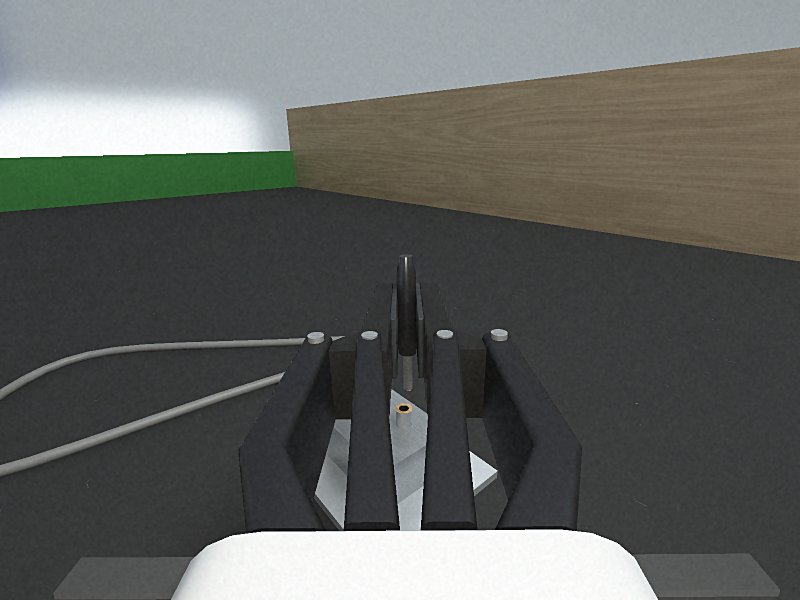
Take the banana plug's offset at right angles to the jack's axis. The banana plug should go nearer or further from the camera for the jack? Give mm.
Further, 2.2 mm.
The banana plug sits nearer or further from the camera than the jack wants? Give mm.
Nearer, 2.2 mm.
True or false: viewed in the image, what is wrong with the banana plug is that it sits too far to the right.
True
